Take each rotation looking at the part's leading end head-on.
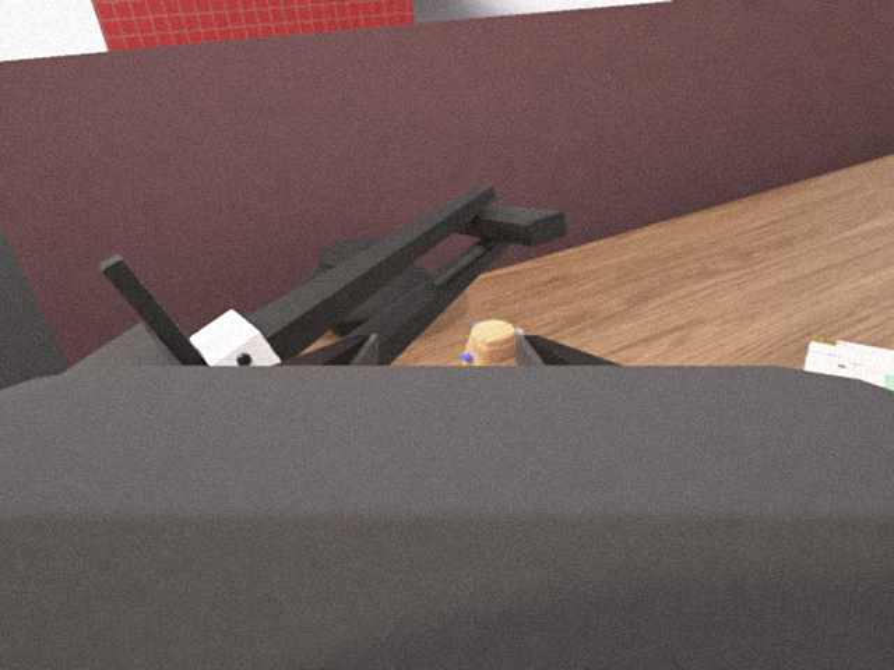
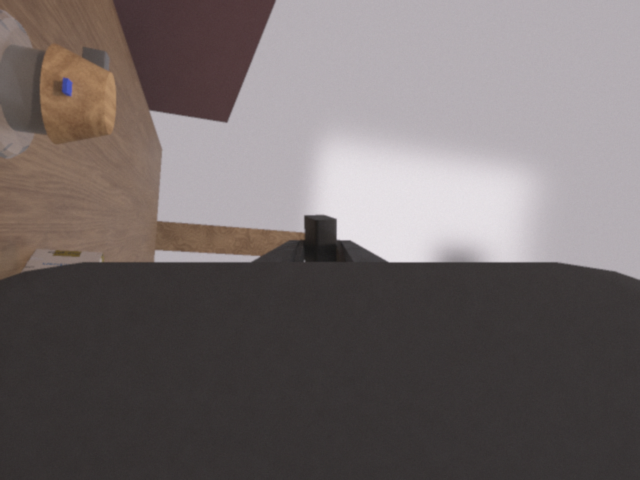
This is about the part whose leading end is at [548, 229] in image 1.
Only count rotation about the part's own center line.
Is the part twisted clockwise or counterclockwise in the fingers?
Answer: clockwise
